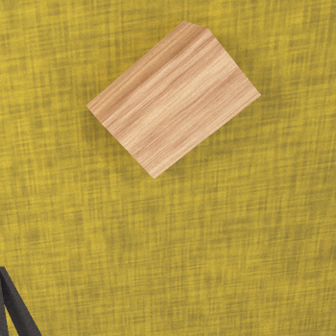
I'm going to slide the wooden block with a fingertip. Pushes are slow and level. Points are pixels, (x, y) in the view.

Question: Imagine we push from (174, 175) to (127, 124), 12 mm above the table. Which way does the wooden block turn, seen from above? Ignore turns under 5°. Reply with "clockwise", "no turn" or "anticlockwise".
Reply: clockwise
